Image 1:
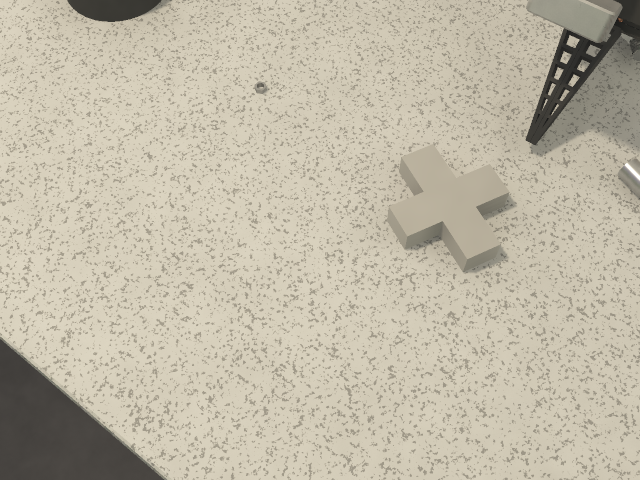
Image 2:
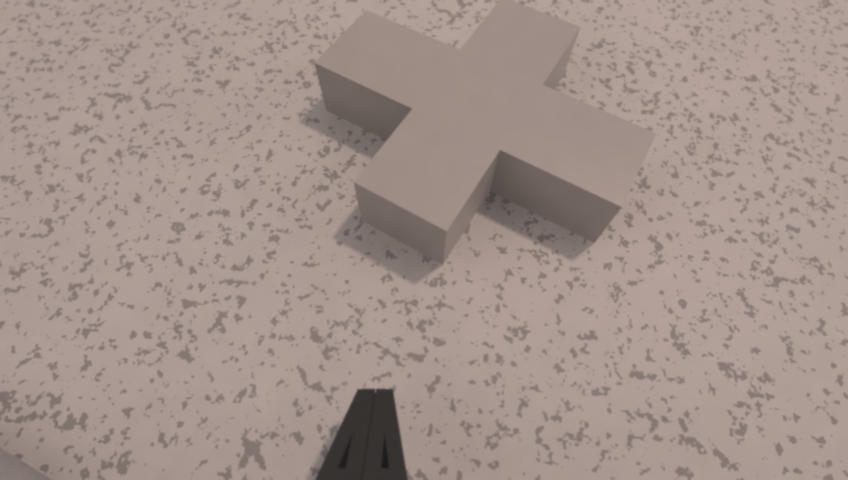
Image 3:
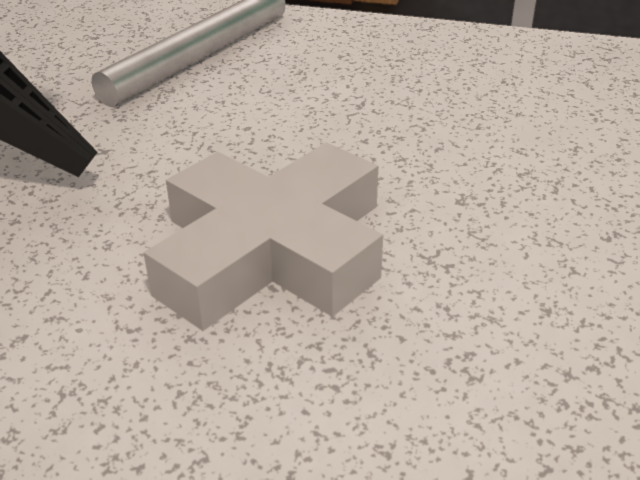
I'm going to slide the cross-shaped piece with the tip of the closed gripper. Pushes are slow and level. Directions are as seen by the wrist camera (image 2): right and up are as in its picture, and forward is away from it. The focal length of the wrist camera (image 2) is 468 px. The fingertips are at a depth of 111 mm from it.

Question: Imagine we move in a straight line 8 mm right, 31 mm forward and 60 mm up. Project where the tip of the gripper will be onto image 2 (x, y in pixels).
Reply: [413, 174]

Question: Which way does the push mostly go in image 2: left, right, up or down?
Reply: up

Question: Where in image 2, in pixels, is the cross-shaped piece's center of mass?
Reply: [474, 120]

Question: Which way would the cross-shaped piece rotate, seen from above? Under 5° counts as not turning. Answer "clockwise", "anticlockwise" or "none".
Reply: clockwise

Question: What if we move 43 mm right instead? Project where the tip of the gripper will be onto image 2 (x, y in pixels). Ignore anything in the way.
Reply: [557, 407]

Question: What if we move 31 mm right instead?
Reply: [507, 408]
